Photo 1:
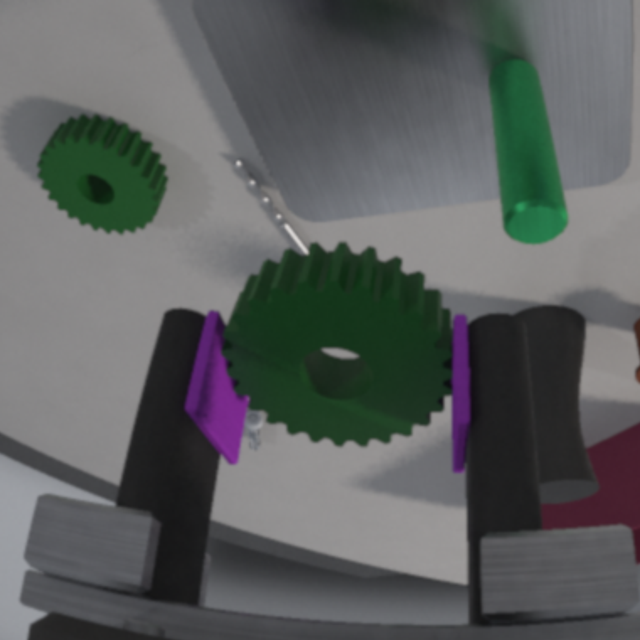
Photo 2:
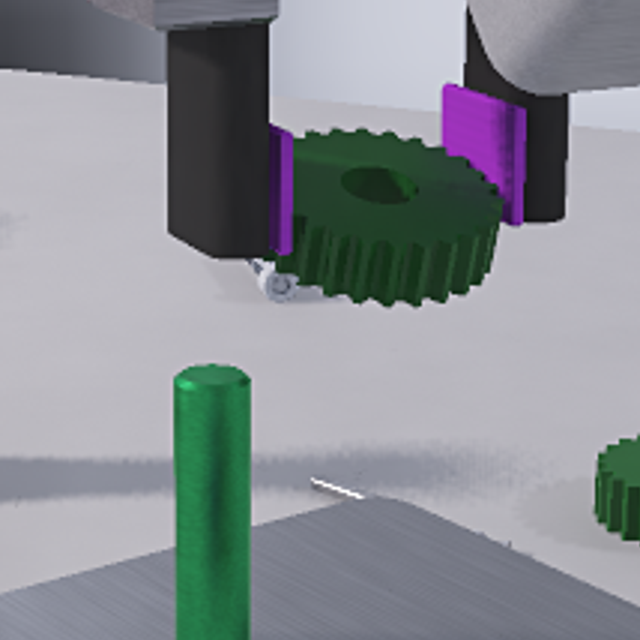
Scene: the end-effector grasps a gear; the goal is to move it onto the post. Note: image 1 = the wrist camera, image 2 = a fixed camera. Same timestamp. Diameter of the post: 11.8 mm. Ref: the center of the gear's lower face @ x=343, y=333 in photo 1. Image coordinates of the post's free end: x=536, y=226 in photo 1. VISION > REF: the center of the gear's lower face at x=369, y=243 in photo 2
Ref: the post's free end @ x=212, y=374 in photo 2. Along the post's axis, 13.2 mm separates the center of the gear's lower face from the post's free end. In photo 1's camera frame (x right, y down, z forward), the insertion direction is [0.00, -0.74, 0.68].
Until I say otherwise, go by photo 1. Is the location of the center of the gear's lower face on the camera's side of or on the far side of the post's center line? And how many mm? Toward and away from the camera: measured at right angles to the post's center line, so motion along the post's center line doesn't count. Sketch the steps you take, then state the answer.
Photo 1: leading end at x=343, y=333, post at x=536, y=226
Photo 2: leading end at x=369, y=243, post at x=212, y=374
Let g be the gap along the axis, d the offset away from photo 1's camera, and s the offset to the right in photo 1
s ≈ -34.1 mm
In photo 1 it looks 14.2 mm out along the axis: 0.75 g + 0.64 d + 0.14 s = 14.2
In photo 2 it looks 20.8 mm out along the axis: 0.95 g + 0.28 d - 0.13 s = 20.8
Solving: g = 13.0 mm, d = 14.4 mm
Final answer: Far side, 14.4 mm

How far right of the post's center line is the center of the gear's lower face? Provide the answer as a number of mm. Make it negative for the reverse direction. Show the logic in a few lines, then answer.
Leading end at x=343, y=333, post at x=536, y=226
Gap along the axis ≈ 13.2 mm
Pushed straight on, it lands at x=349, y=274
Its miss has a component of 187.6 px left
Scale that way ≈ 5.5 px/mm
Offset = 187.6 / 5.5 = 34.1 mm
Final answer: -34.1

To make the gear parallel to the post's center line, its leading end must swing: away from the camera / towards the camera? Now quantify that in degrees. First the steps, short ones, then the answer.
If it were straight, the gear would be seen about 59° from end-on
It's seen about 43° from end-on
Its rear end leans 59 - 43 = 16° towards the camera, so its leading end points away from the camera
Final answer: Towards, 16°
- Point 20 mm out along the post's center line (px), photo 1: x=549, y=322
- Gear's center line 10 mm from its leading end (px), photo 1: x=336, y=373
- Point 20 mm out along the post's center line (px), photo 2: x=211, y=245
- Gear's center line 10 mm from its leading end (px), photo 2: x=378, y=188
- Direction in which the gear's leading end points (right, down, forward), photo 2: [-0.12, 0.84, 0.52]
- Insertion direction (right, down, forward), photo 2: [0.00, 0.95, 0.30]
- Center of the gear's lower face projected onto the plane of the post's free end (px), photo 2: x=368, y=322

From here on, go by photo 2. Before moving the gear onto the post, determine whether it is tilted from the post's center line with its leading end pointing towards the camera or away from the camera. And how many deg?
Away, 14°

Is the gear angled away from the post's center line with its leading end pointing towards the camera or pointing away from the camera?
Away
